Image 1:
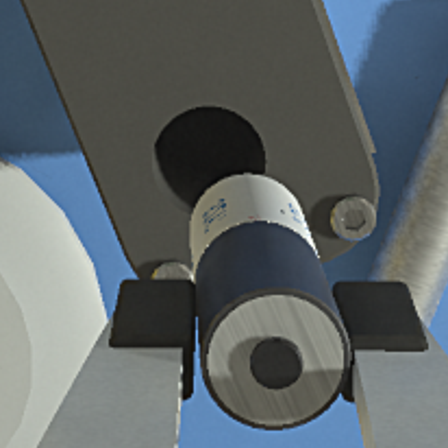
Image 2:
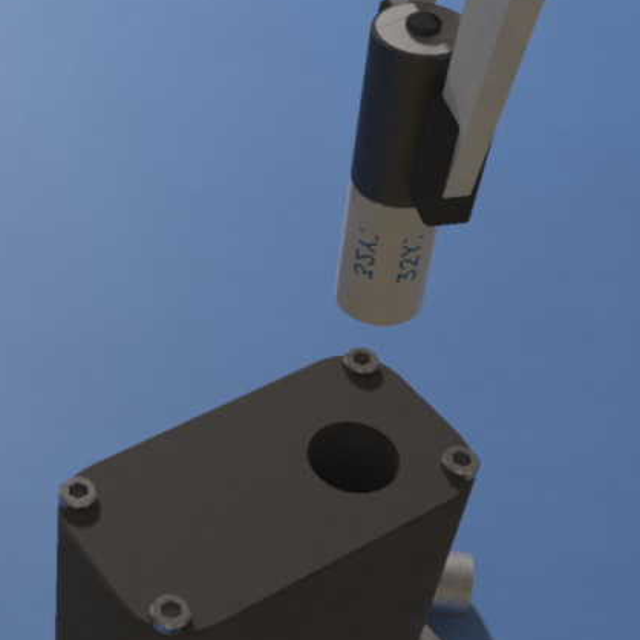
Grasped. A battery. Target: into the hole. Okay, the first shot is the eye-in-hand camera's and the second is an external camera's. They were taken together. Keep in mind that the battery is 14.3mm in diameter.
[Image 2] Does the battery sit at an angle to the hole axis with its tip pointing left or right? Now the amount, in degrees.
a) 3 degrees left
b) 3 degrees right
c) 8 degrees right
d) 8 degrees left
b
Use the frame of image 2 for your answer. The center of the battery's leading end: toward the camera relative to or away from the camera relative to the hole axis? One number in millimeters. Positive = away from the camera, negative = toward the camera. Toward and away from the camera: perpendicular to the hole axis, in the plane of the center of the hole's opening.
4.5
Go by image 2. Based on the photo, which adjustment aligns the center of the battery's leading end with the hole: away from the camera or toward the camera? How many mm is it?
Toward, 4.5 mm
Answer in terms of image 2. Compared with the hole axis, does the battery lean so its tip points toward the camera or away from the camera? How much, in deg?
Toward, 1 degree
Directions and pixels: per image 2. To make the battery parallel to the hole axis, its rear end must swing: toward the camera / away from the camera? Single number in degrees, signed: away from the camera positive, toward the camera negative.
-1
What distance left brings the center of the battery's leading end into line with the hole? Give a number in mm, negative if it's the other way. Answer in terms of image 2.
-2.3
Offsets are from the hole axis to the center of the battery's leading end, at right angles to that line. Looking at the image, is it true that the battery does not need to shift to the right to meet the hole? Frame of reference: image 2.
No
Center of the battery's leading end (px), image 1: (247, 229)
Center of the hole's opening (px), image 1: (208, 162)
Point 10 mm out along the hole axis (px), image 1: (208, 179)
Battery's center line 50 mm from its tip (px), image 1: (275, 361)
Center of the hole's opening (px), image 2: (353, 456)
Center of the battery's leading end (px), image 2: (378, 297)
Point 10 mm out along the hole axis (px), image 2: (363, 419)
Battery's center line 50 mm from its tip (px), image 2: (422, 28)
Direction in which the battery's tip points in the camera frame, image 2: [-0.02, 0.69, 0.72]
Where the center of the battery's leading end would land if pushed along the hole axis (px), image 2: (345, 435)
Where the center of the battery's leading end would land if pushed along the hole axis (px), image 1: (243, 162)
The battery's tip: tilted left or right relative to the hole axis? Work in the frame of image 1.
Left
